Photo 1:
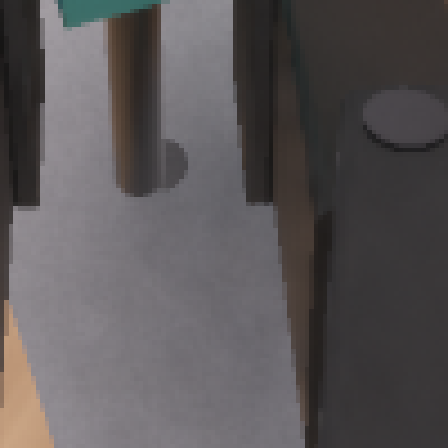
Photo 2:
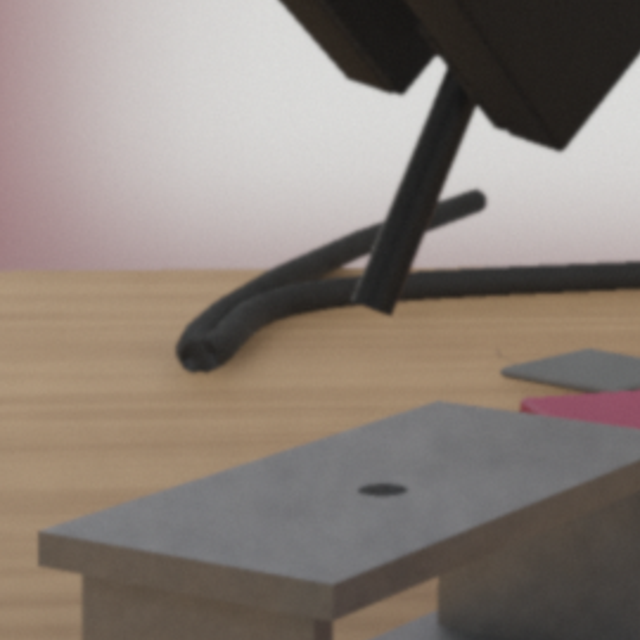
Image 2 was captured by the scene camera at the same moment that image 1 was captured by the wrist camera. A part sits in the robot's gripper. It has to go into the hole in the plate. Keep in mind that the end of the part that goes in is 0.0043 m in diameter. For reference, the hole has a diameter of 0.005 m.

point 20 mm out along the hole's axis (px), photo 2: (384,292)
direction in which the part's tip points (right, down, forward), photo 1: [0.08, 0.59, 0.81]
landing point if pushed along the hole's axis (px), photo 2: (370,492)
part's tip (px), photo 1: (138,173)
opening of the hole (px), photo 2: (383,490)
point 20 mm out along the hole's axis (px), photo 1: (135,153)
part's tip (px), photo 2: (371,308)

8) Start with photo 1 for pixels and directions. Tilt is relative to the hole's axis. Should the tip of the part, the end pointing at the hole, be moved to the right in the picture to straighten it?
Yes

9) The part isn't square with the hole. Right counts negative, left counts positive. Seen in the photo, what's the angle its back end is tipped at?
-6°
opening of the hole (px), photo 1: (161,163)
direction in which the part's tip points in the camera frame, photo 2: [-0.37, 0.93, -0.08]

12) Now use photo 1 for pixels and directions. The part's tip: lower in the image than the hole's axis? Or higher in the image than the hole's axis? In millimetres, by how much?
lower, 2 mm
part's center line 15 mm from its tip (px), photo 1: (135,93)
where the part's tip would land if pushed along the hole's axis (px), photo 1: (163,181)

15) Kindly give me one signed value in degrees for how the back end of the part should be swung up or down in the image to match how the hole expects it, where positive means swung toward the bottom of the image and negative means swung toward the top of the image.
+22°

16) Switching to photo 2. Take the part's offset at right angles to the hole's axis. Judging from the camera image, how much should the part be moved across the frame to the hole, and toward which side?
1 mm toward the right
